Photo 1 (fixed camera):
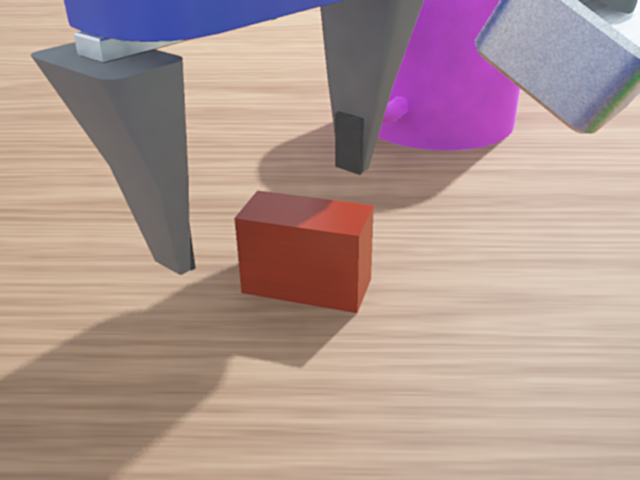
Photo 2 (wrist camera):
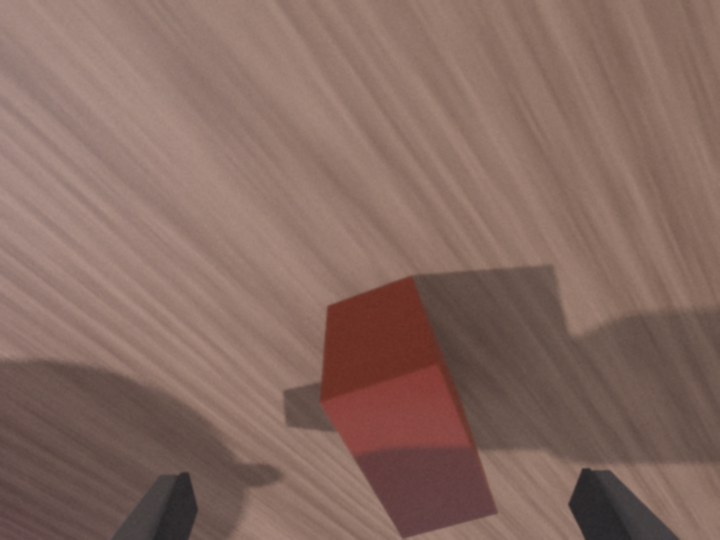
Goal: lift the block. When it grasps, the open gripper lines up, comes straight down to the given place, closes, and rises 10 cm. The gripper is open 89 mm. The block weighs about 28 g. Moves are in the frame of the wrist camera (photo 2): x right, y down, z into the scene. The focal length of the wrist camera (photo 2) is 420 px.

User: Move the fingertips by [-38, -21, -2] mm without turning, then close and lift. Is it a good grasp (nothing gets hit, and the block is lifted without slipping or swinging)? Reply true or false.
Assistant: false
